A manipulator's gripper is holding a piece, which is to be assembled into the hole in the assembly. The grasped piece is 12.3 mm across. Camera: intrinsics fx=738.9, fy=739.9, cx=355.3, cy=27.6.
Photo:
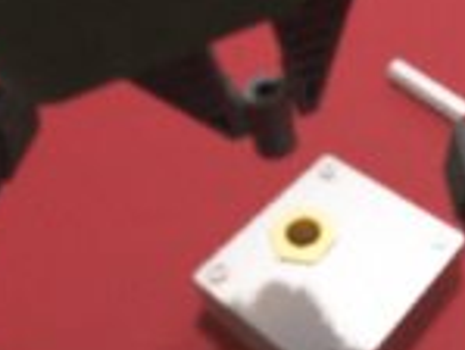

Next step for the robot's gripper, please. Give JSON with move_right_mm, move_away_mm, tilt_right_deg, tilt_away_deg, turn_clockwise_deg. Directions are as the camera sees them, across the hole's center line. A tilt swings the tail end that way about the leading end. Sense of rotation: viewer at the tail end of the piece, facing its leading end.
{"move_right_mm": 4.2, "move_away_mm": 1.8, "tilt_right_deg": 1, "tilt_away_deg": 0, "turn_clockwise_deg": 0}
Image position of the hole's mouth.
(303, 232)
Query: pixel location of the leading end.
(276, 144)
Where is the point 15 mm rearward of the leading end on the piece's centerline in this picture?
(268, 105)
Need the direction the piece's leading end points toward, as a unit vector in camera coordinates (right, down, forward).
[0.07, 0.79, 0.61]
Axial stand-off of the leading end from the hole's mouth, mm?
42.4 mm
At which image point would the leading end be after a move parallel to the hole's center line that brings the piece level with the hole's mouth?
(290, 239)
